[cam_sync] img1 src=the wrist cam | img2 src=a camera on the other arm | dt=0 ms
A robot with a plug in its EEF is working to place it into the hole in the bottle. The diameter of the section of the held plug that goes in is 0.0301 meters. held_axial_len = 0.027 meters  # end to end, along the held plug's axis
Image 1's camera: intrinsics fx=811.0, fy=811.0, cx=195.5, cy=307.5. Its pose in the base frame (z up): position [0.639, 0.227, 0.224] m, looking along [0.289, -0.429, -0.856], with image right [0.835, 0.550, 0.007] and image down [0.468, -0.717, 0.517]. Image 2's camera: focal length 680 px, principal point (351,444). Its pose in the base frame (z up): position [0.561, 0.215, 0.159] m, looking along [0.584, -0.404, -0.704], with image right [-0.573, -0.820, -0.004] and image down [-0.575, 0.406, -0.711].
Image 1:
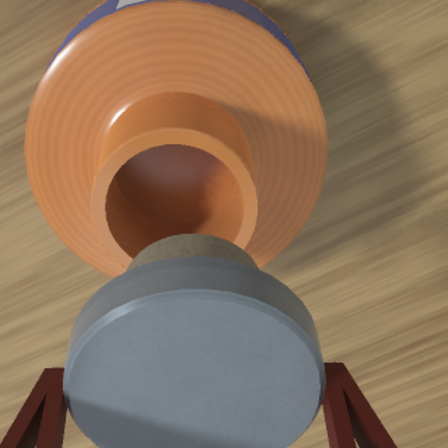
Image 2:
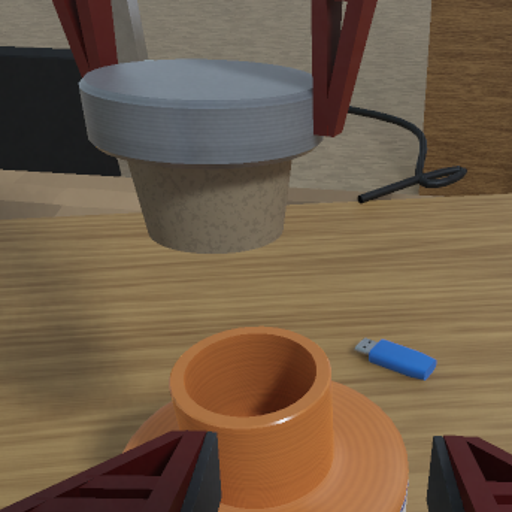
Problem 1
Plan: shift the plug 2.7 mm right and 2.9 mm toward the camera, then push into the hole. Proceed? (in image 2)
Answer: Not yet. Tilt the plug's rear end 4.0° left and 7.0° toward the camera, pivoting on its leading end. Then make that move, and push it straight in.
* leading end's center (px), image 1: (192,292)
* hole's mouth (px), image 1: (174,210)
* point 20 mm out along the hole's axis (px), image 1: (173,252)
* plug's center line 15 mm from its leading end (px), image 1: (193,346)
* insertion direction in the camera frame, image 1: [-0.01, -0.52, 0.86]
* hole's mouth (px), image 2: (250,372)
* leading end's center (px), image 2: (216,228)
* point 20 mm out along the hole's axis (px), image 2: (240,298)
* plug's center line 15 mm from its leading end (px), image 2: (210,148)
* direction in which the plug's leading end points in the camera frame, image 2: [-0.04, 0.80, 0.60]
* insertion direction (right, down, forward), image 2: [0.00, 0.71, 0.70]
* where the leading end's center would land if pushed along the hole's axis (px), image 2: (237,366)
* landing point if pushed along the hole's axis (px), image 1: (192,214)
